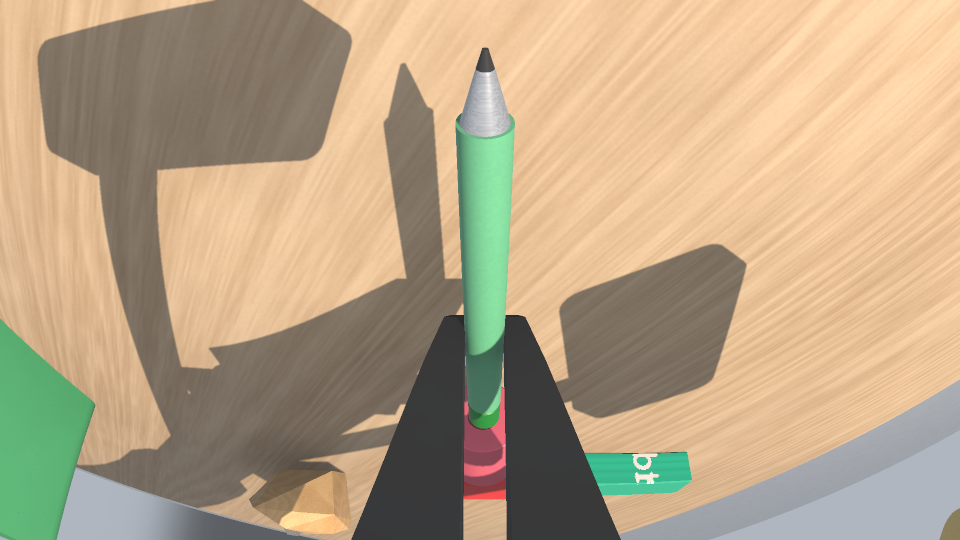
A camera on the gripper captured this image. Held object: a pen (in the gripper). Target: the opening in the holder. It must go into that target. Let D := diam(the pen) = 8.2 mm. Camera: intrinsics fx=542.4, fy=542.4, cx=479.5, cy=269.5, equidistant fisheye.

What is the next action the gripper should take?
Shift the pen 4 mm to the far side. Then guide it straight in.
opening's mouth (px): (482, 415)
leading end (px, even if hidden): (484, 416)
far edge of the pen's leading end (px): (484, 406)
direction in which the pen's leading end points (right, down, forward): [0.00, 0.65, 0.76]
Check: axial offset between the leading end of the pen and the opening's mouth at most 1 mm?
no
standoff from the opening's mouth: 8 mm
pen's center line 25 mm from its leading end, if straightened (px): (484, 370)
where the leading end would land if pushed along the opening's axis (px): (484, 427)
